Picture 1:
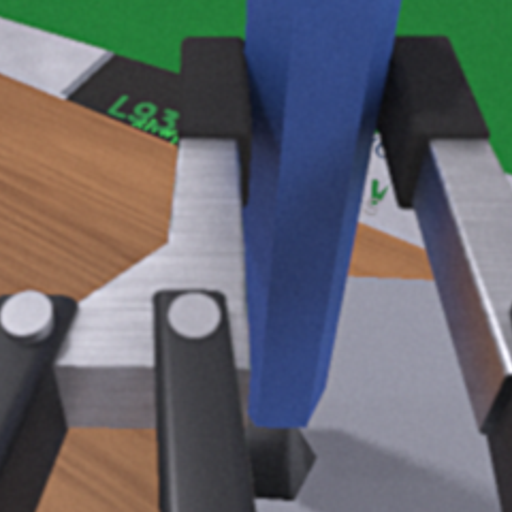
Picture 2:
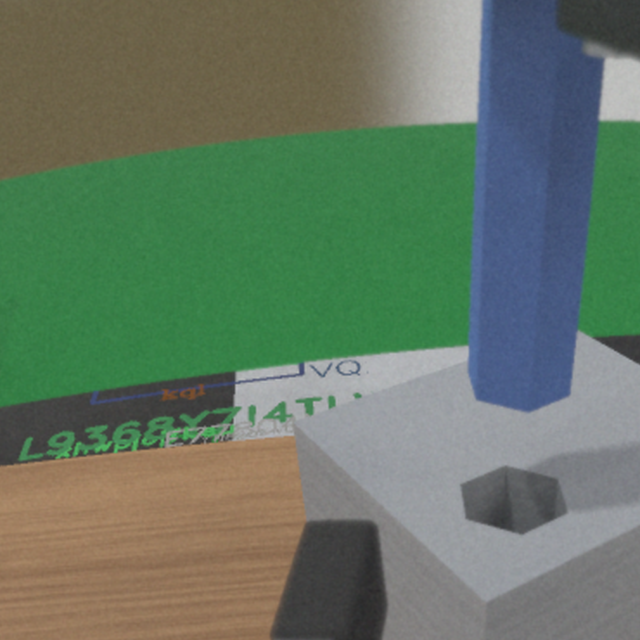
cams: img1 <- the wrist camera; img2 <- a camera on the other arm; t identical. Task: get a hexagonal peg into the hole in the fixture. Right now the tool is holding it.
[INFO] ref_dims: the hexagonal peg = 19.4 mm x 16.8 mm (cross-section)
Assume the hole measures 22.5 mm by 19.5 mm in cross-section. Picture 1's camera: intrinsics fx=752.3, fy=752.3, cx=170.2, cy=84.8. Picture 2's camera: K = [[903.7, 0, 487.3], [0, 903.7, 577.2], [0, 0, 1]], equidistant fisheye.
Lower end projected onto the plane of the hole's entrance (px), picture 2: (514, 492)
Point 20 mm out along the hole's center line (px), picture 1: (270, 404)
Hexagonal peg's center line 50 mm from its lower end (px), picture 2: (537, 110)
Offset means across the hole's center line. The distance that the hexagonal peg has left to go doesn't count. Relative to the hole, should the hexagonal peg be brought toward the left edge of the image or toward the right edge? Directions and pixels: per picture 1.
It should be brought toward the left edge.
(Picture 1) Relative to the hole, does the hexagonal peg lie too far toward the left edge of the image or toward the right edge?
It lies too far toward the right edge.
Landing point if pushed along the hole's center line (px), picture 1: (271, 448)
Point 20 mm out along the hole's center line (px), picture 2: (516, 409)
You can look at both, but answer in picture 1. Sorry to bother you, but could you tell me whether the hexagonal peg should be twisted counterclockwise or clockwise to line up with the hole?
Clockwise
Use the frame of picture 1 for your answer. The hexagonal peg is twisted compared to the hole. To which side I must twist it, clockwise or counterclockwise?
Clockwise
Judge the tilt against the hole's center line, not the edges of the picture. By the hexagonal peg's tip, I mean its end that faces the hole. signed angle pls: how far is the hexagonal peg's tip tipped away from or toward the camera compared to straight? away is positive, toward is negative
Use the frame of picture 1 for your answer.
+3°
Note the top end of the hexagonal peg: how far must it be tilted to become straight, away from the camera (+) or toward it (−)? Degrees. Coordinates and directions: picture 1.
3°
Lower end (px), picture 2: (518, 383)
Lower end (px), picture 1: (278, 387)
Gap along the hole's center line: 24.3 mm
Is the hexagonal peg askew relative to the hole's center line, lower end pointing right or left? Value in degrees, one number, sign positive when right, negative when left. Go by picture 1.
0
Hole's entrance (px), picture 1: (266, 454)
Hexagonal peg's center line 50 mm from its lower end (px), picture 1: (297, 225)
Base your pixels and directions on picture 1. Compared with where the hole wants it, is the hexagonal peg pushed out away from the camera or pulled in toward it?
Pushed out
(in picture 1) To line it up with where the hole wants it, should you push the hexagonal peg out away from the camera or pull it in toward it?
Pull in
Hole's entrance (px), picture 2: (513, 498)
